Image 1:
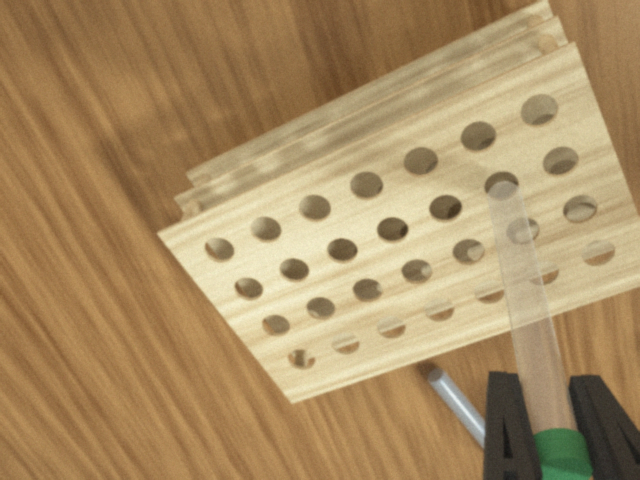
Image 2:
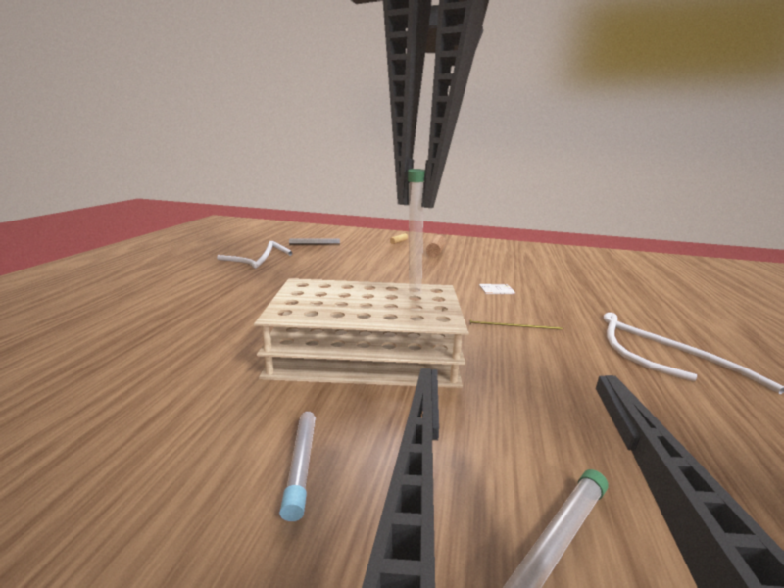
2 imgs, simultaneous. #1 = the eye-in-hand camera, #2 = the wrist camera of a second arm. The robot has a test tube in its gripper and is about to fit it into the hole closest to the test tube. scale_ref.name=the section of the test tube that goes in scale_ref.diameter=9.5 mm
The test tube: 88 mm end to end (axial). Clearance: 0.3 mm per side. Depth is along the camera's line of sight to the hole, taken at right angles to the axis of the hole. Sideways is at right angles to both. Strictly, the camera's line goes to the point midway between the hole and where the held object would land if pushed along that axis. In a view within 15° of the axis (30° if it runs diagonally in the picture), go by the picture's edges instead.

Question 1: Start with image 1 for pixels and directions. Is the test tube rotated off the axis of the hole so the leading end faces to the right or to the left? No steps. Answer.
right

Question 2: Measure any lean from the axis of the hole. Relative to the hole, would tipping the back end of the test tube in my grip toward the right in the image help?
Yes

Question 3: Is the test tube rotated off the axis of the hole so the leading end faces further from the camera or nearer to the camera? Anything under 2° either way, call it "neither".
nearer

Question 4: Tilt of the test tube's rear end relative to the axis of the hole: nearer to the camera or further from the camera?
further

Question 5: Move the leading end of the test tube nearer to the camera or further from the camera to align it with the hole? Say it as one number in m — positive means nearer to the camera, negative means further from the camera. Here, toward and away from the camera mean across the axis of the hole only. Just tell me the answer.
-0.0001
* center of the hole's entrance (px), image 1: (501, 186)
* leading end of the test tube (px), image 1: (503, 193)
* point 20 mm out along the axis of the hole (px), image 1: (511, 223)
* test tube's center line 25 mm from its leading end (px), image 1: (516, 252)
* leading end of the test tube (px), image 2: (415, 292)
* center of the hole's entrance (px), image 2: (415, 298)
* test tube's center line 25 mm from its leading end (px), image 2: (415, 261)
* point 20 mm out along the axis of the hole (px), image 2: (416, 272)
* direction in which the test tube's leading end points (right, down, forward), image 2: [0.02, 0.88, 0.47]
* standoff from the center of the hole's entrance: 0.0043 m
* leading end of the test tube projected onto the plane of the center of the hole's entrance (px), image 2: (415, 298)
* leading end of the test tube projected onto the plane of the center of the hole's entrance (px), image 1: (501, 185)
